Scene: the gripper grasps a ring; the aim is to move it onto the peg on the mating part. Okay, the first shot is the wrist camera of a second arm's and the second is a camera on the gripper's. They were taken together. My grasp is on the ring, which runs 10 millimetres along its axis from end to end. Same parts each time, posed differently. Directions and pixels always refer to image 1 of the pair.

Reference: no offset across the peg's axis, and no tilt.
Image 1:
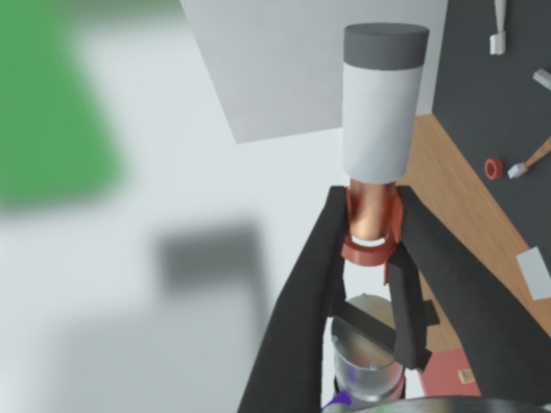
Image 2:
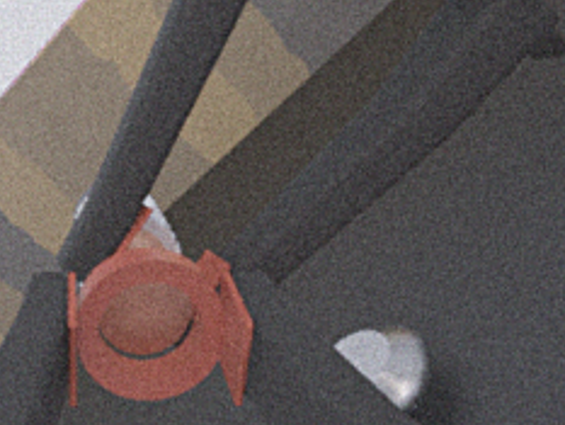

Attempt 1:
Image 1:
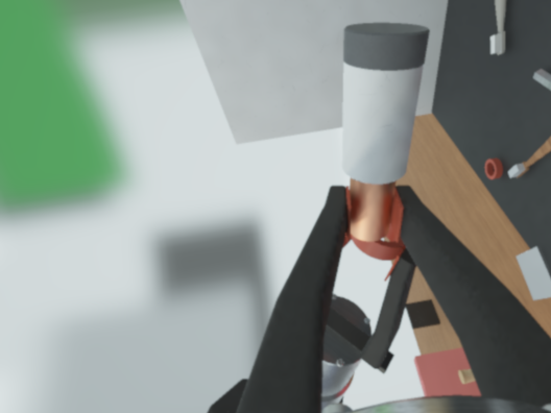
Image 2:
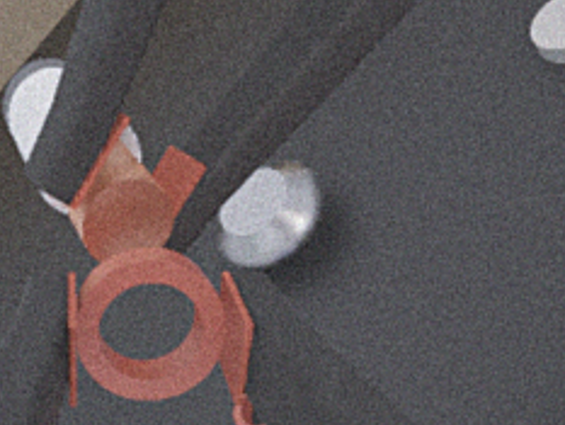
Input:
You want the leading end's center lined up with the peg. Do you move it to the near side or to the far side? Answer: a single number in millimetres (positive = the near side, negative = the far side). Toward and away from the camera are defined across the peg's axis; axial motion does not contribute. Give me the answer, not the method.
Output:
14.4
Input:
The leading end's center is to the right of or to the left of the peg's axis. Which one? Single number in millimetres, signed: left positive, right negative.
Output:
-7.3
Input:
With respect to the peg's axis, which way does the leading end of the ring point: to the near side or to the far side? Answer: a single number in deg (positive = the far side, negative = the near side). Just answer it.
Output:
7
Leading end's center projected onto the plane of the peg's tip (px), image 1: x=384, y=211

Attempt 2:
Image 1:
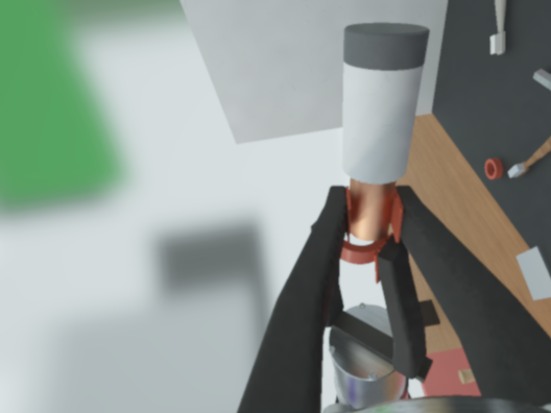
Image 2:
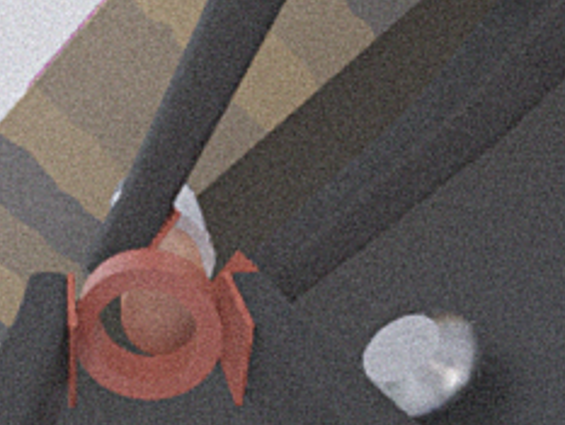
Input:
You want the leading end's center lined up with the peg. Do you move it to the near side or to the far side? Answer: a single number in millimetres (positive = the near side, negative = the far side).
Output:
1.1
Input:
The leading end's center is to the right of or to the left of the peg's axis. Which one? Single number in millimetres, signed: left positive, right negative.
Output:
4.6
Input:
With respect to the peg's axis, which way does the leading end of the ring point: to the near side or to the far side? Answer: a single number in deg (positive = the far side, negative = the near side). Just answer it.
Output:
-6
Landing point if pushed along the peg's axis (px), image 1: x=359, y=225

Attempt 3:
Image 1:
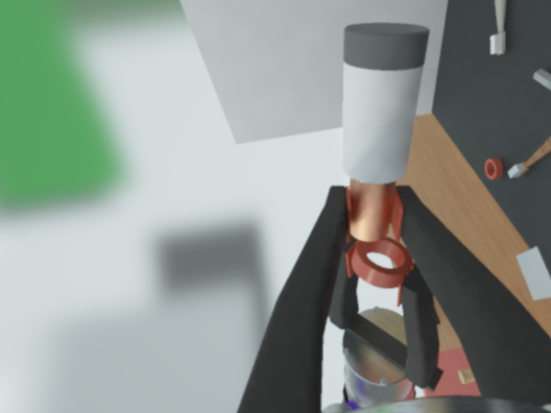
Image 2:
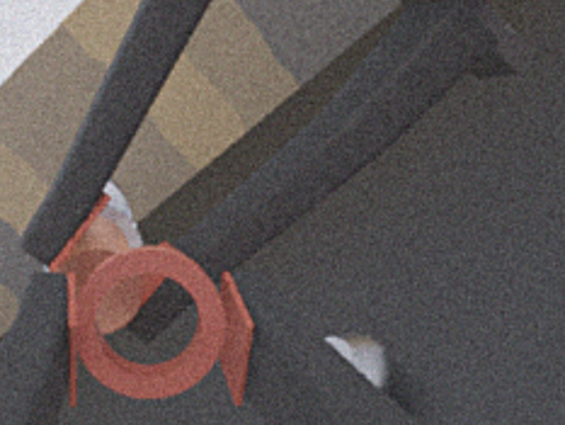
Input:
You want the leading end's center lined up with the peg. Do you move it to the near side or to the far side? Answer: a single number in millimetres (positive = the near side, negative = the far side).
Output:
-3.8
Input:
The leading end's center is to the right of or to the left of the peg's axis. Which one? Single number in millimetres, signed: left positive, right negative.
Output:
-9.7
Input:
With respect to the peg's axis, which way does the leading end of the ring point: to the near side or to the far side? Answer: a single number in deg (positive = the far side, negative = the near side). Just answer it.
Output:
6
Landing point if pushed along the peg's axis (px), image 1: x=387, y=234

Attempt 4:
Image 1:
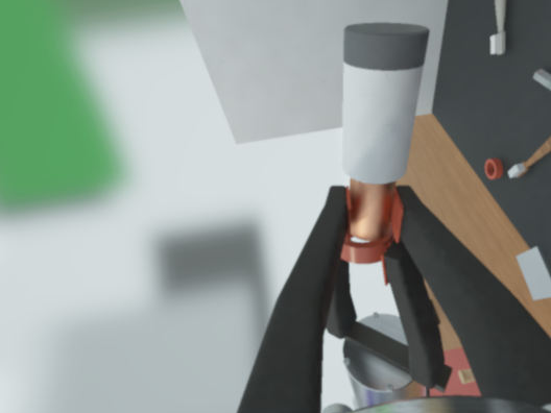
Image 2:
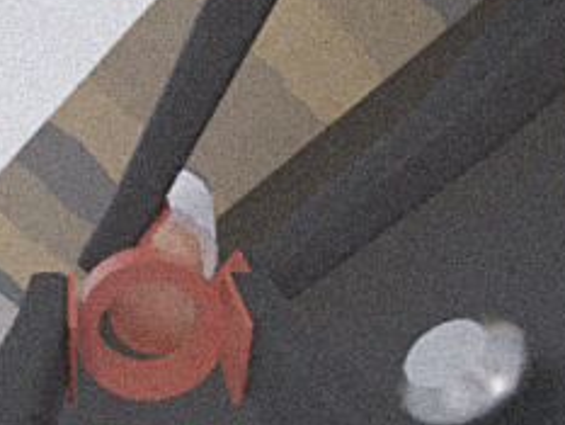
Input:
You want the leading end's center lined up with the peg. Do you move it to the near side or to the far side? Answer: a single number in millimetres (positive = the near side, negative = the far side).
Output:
0.7
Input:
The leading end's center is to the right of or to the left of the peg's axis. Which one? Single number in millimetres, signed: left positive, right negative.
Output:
2.2
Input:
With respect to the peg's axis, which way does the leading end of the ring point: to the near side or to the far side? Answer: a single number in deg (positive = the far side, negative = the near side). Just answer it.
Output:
8
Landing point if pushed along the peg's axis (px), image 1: x=364, y=226
